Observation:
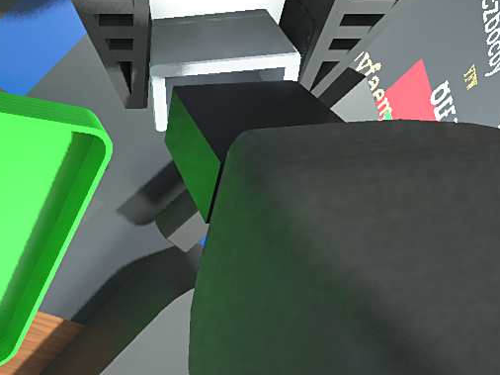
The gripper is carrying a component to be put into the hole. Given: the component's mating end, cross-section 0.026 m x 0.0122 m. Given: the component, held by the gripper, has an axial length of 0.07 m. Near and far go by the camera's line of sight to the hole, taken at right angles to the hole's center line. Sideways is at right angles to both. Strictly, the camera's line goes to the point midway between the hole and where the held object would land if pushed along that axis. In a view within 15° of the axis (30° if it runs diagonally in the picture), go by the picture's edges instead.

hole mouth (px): (223, 95)
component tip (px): (228, 107)
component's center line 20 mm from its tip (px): (284, 177)
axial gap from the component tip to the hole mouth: 1.2 cm
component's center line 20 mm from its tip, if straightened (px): (255, 184)
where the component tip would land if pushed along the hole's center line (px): (216, 74)
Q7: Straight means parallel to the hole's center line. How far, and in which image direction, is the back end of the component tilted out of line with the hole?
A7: 13.0° to the right
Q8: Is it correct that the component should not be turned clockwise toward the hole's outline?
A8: Yes
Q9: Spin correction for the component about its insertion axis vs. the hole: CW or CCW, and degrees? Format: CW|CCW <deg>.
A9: CCW 10.8
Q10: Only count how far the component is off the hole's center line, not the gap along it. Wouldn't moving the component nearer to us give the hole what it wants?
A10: No
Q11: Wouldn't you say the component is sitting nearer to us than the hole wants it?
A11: Yes
